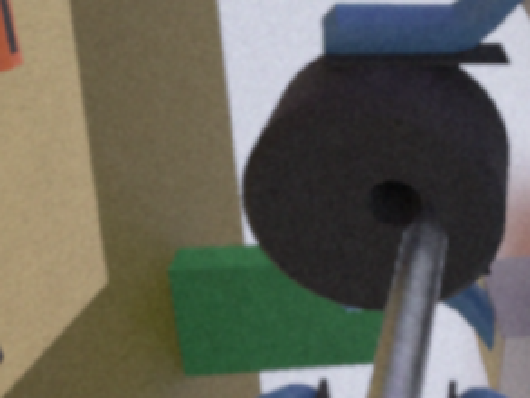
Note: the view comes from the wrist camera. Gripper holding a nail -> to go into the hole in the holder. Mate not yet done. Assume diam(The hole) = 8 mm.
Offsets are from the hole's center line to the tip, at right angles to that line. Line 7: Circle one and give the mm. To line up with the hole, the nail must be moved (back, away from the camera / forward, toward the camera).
Back, away from the camera, 2.0 mm
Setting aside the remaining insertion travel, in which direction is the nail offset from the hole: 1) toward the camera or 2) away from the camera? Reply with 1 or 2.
1
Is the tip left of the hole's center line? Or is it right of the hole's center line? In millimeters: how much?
4.9 mm right
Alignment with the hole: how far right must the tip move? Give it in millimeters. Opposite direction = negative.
-4.9
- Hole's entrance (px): [395, 204]
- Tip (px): [431, 203]
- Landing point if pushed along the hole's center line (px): [432, 200]
